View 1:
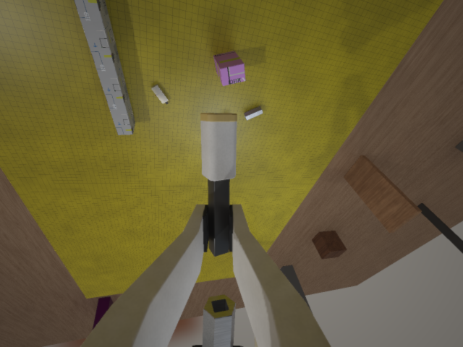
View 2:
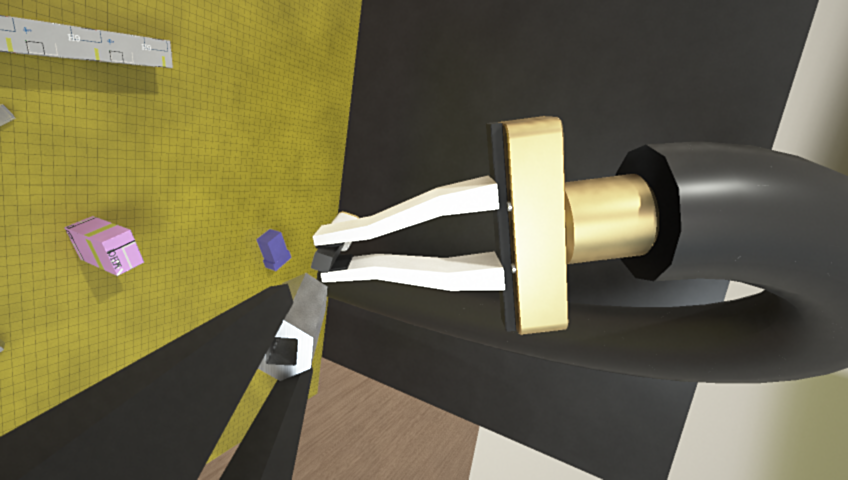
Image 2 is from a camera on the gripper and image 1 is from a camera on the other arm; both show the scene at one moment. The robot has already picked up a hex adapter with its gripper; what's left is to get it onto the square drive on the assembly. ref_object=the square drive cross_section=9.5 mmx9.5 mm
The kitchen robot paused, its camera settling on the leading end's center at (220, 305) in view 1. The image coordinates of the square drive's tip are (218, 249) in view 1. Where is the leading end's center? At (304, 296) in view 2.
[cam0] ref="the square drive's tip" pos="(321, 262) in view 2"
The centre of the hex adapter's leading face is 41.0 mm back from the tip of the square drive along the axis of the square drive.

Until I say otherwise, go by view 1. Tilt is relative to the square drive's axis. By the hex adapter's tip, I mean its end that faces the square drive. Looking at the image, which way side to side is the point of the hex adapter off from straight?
Right
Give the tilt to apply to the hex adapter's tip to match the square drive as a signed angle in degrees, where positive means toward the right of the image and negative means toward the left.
-2°
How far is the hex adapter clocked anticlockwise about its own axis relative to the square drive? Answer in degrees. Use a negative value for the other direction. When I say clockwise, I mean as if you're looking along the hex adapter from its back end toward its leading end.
+12
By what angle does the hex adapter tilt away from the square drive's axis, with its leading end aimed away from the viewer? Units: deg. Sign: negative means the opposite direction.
+7
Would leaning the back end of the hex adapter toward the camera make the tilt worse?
Yes
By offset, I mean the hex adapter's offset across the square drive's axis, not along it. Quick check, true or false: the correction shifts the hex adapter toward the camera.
False
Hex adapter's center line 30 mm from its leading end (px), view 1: (218, 344)
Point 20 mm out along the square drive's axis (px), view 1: (218, 277)
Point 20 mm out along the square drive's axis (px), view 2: (312, 277)
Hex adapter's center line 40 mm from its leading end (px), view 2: (287, 338)
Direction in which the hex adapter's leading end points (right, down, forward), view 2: [-0.11, -0.25, 0.96]
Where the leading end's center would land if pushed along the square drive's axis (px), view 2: (325, 264)
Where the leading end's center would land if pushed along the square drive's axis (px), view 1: (220, 251)
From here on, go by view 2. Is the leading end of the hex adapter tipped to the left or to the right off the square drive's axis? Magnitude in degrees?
Left, 7 degrees
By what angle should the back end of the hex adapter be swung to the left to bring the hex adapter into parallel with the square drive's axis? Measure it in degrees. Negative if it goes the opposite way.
+7
